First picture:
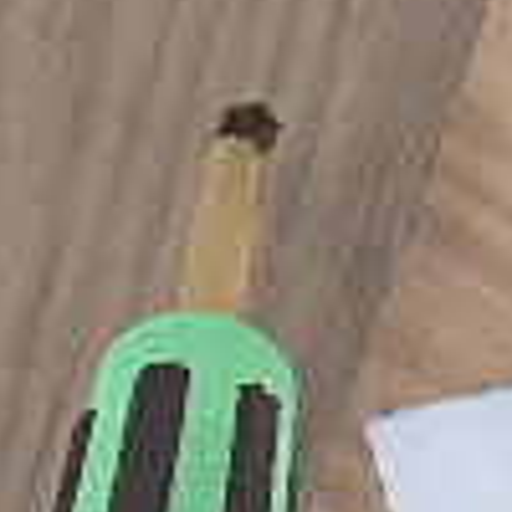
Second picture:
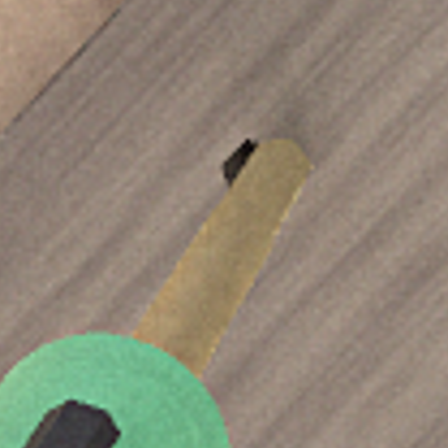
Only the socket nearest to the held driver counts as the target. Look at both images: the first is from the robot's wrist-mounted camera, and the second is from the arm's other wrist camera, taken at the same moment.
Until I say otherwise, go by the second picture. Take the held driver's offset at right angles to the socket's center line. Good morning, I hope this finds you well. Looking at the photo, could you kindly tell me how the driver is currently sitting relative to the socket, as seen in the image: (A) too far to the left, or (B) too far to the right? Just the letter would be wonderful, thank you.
B

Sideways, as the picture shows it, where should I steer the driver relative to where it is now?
Further left

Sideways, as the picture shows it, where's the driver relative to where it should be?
Too far right

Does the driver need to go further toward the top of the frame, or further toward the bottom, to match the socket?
Further toward the bottom

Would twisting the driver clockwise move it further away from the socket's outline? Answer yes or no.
No

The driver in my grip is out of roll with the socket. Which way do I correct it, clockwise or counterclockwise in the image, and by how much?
Clockwise, by 19.8°.
